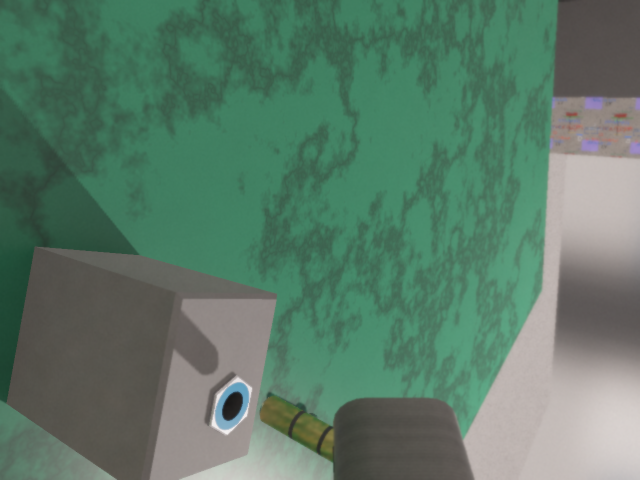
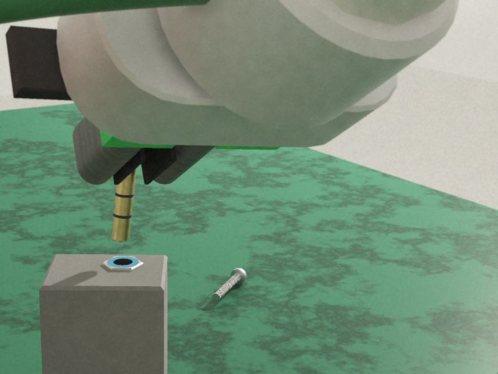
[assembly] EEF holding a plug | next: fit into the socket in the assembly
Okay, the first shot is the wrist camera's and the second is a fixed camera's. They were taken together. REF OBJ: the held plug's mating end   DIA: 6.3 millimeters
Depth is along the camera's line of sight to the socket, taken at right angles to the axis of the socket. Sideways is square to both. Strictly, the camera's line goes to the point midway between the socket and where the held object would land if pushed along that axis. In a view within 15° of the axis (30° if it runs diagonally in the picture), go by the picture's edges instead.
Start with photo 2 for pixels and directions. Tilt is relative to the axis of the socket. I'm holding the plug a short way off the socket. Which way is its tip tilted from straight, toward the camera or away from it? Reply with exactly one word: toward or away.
toward
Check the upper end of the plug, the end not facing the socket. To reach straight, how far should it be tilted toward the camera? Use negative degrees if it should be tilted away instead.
2.5°
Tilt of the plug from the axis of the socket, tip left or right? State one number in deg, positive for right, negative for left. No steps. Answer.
-6.4
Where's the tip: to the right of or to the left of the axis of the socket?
left
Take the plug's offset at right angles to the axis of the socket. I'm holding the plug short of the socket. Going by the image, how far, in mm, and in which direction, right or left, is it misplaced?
1 mm, left
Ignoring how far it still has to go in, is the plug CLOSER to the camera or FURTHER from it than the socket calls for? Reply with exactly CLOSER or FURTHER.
FURTHER
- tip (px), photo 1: (265,406)
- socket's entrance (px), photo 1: (232,406)
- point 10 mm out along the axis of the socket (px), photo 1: (265,421)
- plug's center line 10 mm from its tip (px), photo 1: (300,426)
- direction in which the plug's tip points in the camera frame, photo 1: [-0.82, -0.27, 0.51]
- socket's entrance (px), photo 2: (122,262)
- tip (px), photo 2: (119,240)
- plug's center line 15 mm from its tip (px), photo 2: (123,199)
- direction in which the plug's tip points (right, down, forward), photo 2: [-0.13, 0.97, 0.22]
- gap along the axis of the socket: 7 mm
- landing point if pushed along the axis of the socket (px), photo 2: (119,258)
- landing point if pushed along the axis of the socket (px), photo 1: (244,397)
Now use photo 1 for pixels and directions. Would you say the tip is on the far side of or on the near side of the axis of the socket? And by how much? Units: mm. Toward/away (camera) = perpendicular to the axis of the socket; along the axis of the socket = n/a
3 mm to the far side
